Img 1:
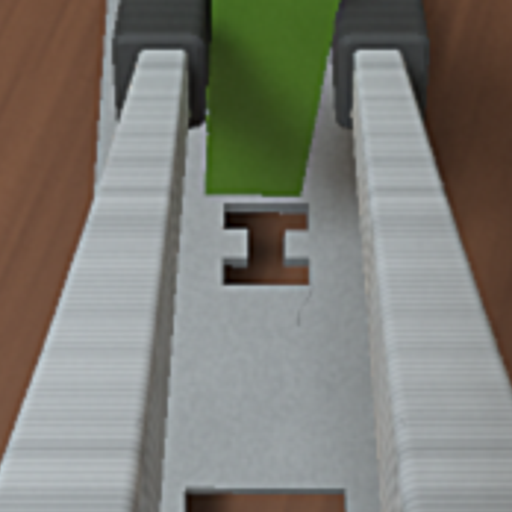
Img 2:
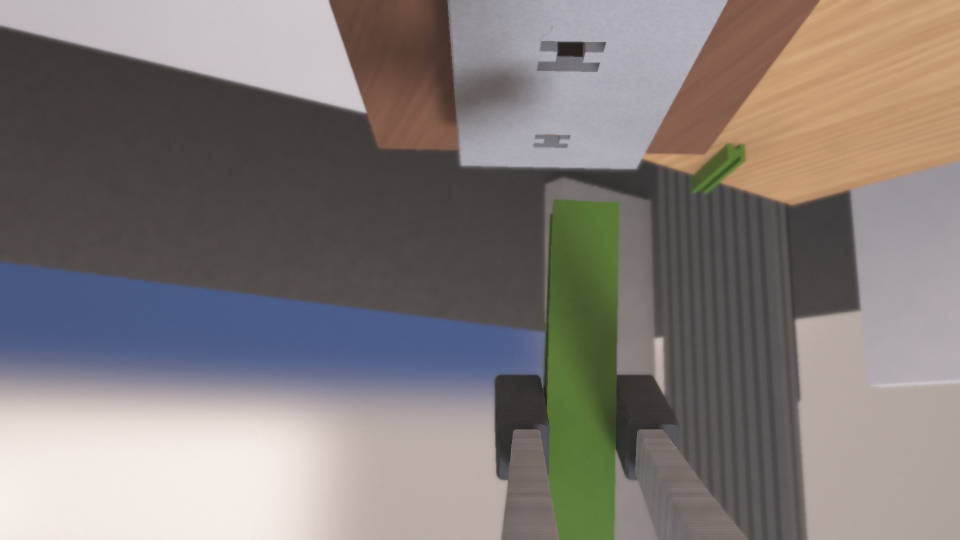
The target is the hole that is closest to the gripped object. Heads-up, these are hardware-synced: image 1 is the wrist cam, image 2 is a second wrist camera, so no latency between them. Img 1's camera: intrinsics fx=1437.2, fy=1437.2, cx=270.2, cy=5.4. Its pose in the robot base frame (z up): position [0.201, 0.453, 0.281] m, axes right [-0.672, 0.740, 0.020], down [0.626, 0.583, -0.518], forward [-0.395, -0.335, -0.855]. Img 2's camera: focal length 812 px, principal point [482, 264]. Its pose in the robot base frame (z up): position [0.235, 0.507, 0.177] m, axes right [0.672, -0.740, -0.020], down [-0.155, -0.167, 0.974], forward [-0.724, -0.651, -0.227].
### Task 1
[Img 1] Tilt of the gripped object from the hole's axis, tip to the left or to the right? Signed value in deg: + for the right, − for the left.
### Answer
-2.1
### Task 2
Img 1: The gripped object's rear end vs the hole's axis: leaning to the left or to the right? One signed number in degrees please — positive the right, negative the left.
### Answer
2.1
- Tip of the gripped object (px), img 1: [253, 151]
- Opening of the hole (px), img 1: [266, 243]
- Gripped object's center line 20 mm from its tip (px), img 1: [262, 68]
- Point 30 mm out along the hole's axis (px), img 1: [270, 140]
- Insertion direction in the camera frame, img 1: [-0.02, 0.52, 0.86]
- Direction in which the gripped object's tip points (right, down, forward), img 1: [-0.06, 0.49, 0.87]
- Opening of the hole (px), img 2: [570, 57]
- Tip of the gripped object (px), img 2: [582, 211]
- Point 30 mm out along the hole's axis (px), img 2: [571, 221]
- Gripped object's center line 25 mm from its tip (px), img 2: [578, 360]
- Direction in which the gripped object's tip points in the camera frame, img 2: [0.06, -0.97, 0.25]
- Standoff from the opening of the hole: 28 mm
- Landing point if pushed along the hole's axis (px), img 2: [581, 55]
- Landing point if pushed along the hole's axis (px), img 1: [251, 248]
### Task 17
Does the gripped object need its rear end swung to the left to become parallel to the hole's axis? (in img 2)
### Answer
No
